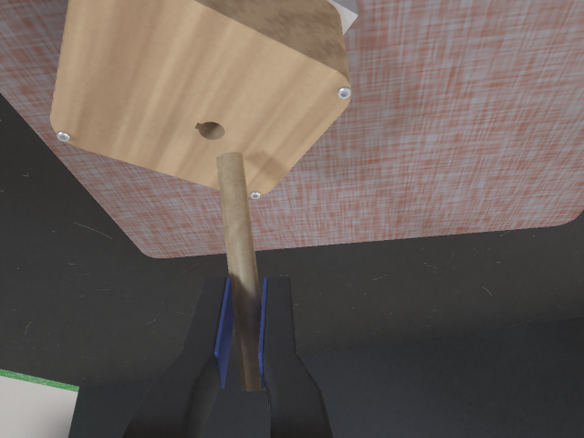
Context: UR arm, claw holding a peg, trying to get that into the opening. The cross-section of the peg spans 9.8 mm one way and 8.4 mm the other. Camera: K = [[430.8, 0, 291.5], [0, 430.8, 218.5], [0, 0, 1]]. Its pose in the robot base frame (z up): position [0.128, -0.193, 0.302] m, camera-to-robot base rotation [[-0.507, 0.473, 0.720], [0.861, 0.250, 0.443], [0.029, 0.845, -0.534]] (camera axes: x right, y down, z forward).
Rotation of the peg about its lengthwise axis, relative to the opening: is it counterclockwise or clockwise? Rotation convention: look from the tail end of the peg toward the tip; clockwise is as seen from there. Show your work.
Across its tip, its midline runs from x=218, y=157 to x=244, y=154
Matched to the opening, that would run from x=219, y=155 to x=243, y=157
So it's rolled about 31° counterclockwise
Answer: Counterclockwise

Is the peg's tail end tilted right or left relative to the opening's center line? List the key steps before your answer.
Tip at x=231, y=156
50 mm back along its center line: x=247, y=291
If it were straight, that would be at x=223, y=280
The difference has a component of 26.9 px right
At about 3.07 px/mm, that's 26.9 / 3.07 = 8.8 mm
Its tail end leans asin(8.8 / 50) = 10° that way, so its tip points left
Answer: Right

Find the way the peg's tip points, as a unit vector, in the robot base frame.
[-0.23, -0.27, -0.93]

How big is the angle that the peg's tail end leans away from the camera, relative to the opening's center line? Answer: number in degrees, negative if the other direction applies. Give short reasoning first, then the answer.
If it were straight, the peg would be seen about 50° from end-on
It's seen about 69° from end-on
Its tail end leans 69 - 50 = 19° away from the camera, so its tip points toward the camera
Answer: 19

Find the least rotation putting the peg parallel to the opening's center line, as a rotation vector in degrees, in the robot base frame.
[16, -14, 0]

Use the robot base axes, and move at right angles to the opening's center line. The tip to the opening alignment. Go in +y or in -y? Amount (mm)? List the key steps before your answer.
Move right ≈ -7.8 mm, along [-0.34, 0.94, 0.00]
Move away from the camera ≈ -2.5 mm, along [0.94, 0.34, 0.00]
y: -7.8 × 0.94 + -2.5 × 0.34 = -8.2 mm
Answer: -y, 8.2 mm

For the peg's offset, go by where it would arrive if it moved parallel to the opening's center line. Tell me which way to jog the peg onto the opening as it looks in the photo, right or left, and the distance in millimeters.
Left, 7.8 millimeters

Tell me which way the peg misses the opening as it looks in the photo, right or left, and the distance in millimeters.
Right, 7.8 millimeters

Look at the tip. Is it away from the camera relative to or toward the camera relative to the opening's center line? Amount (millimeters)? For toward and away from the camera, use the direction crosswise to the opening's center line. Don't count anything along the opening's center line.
Away, 2.5 mm

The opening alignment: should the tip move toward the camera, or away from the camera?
Toward
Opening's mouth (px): x=211, y=131
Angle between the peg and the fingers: 42°
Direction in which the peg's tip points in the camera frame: [-0.14, -0.97, 0.21]
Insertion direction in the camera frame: [-0.03, -0.84, 0.53]

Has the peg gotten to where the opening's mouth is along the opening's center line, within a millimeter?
No
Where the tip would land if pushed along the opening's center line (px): x=232, y=137
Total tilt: 21°
